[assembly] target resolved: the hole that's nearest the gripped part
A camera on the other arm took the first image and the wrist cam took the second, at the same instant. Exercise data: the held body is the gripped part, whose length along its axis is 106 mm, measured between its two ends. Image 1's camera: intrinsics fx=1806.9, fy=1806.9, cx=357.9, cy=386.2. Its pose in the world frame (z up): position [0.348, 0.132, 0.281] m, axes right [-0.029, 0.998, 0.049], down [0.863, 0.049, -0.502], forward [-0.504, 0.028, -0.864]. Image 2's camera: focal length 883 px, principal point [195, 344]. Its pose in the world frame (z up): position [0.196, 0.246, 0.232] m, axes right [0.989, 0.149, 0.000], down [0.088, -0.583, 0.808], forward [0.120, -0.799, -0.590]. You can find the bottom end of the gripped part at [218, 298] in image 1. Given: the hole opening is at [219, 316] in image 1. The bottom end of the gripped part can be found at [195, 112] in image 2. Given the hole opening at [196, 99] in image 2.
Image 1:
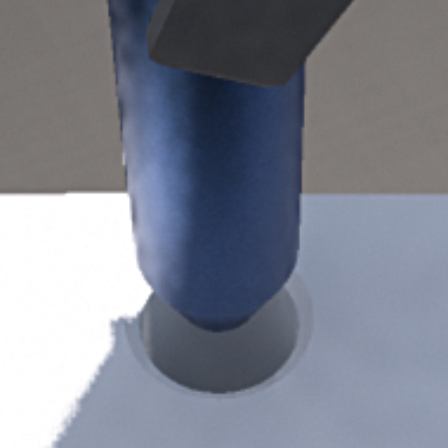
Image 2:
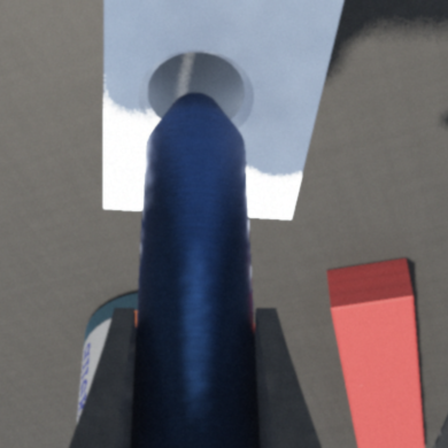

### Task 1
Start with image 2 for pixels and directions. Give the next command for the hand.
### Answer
It's lined up and straight, so push it straight in.
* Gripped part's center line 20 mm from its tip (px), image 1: [215, 212]
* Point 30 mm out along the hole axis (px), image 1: [215, 186]
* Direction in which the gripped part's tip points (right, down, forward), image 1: [-0.05, 0.50, 0.86]
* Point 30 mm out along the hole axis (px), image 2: [196, 193]
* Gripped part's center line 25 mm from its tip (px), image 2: [195, 190]
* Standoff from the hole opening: 4.3 mm
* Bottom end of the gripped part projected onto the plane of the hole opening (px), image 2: [195, 99]
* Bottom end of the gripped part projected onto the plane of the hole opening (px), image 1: [218, 315]
